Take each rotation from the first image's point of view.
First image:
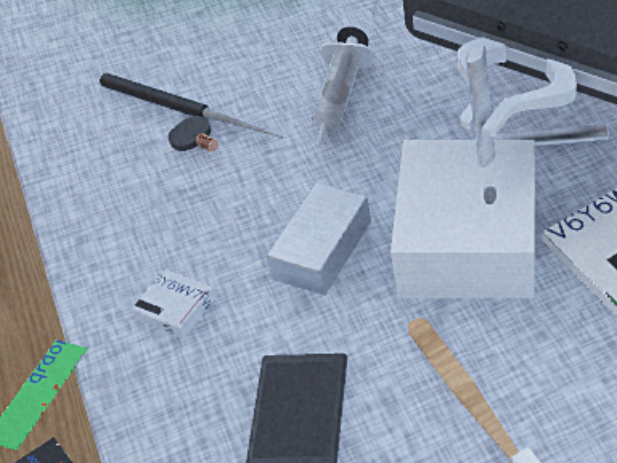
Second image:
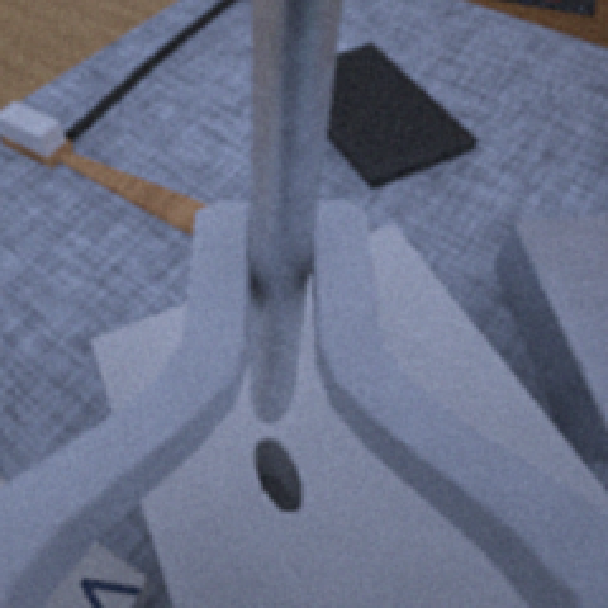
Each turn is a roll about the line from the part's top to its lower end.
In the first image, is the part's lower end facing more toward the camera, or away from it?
away
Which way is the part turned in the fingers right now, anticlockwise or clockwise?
clockwise
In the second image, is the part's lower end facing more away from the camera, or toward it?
away
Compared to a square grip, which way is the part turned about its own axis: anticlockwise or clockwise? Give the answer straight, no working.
clockwise
